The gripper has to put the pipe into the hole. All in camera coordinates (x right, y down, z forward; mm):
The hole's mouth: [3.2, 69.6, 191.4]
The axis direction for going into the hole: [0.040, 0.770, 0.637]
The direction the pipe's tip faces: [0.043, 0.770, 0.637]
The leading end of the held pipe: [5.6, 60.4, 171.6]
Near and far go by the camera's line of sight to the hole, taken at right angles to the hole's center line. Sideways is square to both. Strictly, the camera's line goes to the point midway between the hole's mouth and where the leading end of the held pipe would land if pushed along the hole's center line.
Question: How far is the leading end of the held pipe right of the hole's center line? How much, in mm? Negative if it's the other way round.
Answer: 2.9

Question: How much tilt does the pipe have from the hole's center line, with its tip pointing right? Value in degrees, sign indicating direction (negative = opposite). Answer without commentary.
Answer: 0

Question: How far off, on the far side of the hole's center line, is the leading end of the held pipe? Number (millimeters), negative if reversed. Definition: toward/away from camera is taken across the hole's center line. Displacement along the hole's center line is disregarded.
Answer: -9.4
